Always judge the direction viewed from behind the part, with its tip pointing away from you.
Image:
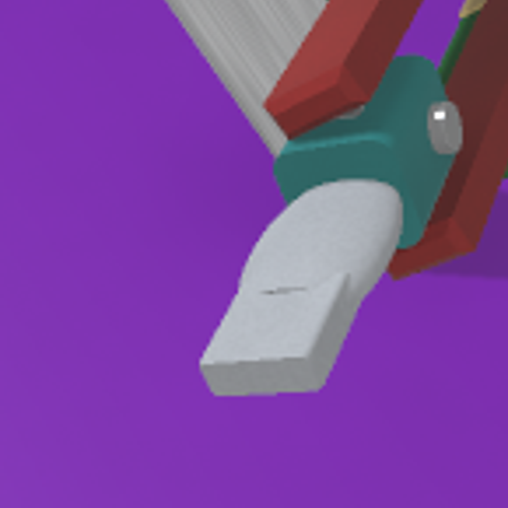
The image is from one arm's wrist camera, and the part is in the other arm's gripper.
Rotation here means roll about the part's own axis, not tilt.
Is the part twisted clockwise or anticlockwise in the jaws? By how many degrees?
15.9° anticlockwise
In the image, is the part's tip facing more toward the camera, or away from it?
Toward
